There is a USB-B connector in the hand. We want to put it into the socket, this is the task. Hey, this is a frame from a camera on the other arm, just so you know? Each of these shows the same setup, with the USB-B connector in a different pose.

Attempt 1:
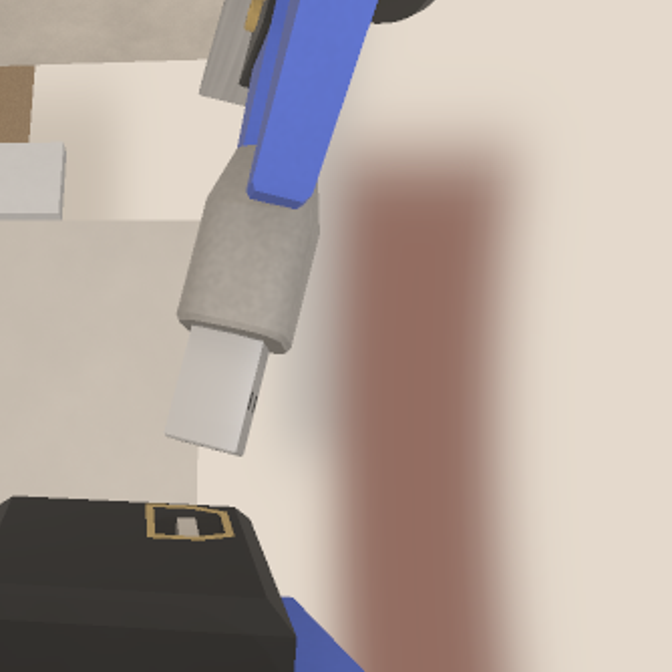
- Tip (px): (205, 447)
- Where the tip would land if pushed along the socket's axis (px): (199, 542)
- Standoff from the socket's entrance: 10.6 mm

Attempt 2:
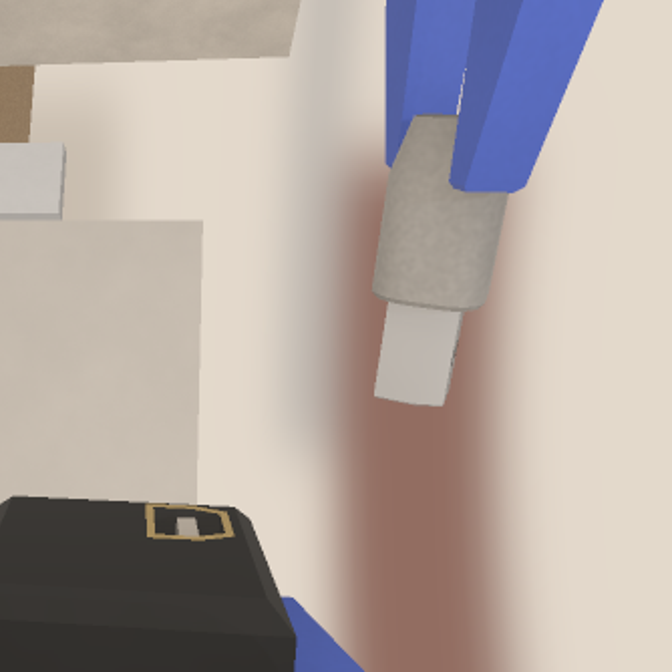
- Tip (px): (412, 393)
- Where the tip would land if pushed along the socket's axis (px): (400, 509)
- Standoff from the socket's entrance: 14.6 mm

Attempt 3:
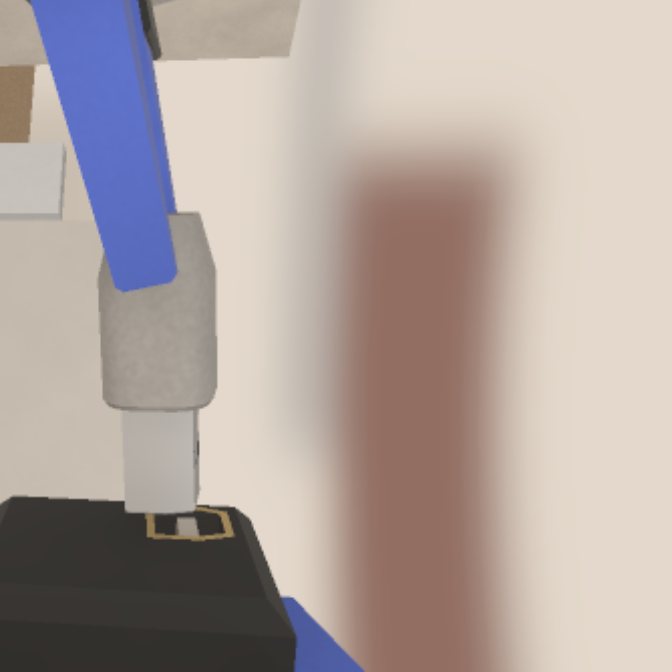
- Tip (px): (164, 500)
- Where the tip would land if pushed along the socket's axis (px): (163, 528)
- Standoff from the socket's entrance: 3.2 mm

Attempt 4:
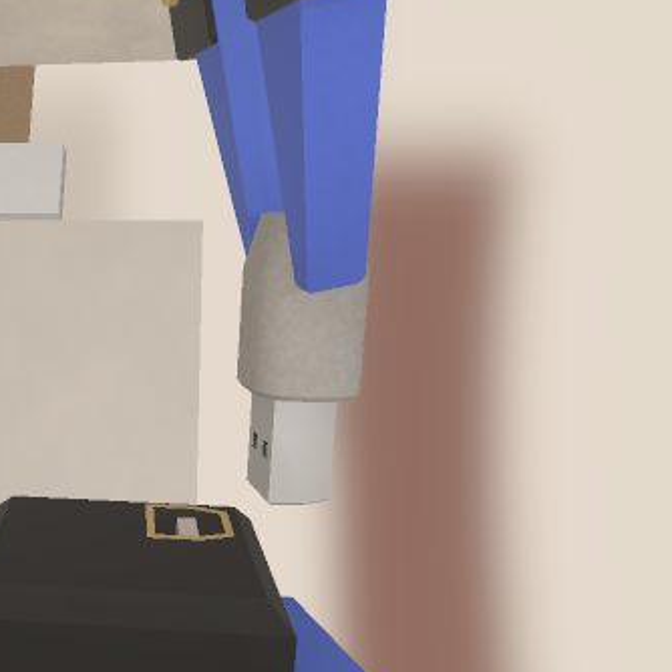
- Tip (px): (288, 493)
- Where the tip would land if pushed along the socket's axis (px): (285, 523)
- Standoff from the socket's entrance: 3.7 mm

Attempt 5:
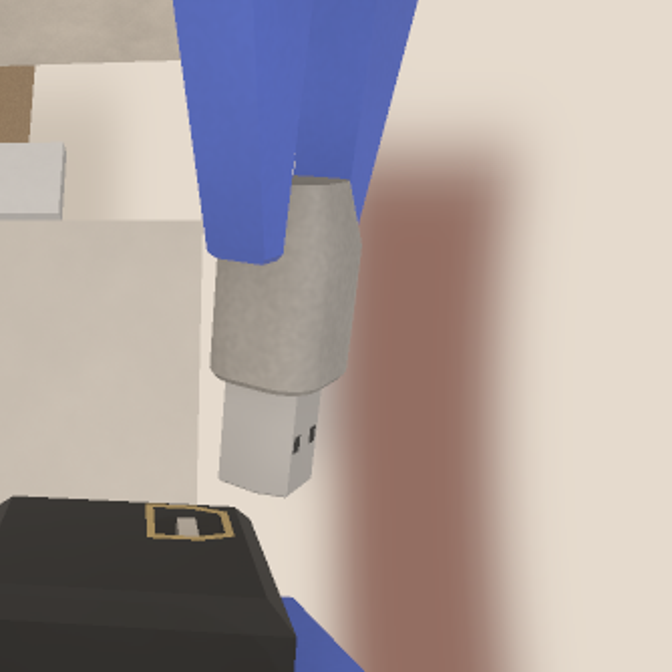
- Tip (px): (267, 478)
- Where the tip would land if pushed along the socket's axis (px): (262, 539)
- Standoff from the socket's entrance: 7.0 mm

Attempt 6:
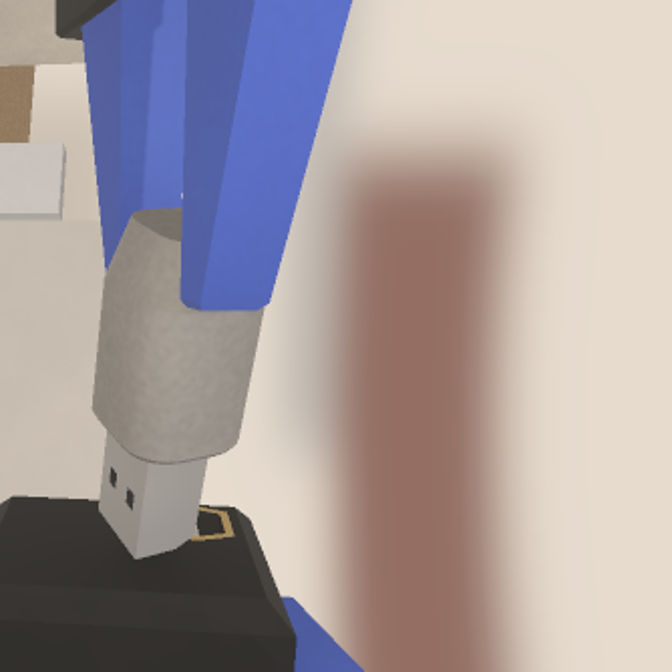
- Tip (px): (148, 527)
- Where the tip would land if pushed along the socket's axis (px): (146, 561)
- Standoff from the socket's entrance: 3.6 mm

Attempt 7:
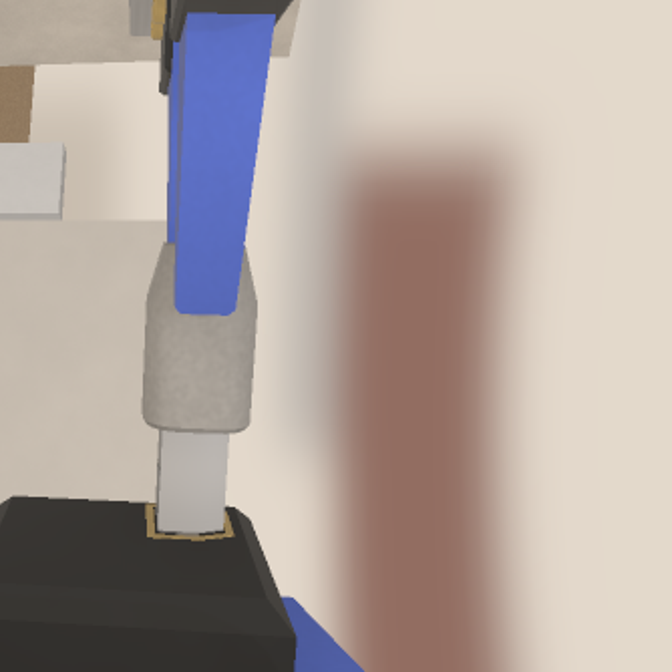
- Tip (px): (188, 520)
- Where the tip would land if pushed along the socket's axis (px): (188, 521)
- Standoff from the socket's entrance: 0.2 mm

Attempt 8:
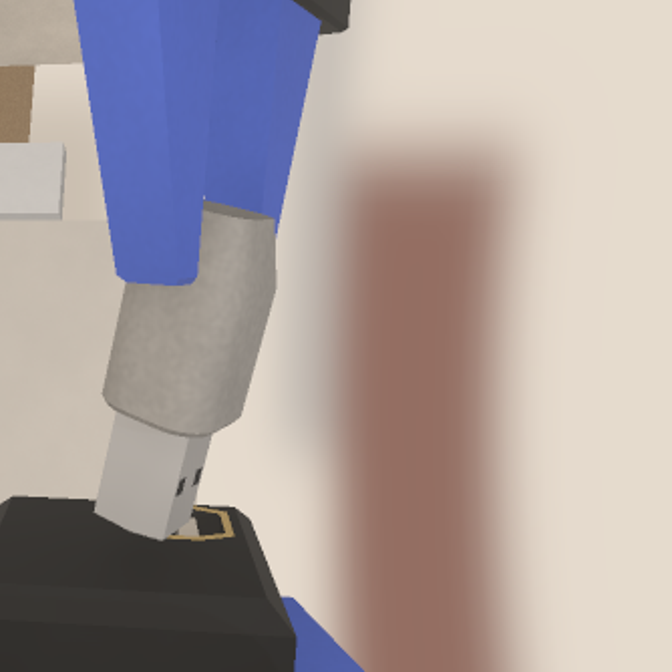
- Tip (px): (144, 517)
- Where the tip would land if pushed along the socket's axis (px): (142, 558)
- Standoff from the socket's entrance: 4.4 mm
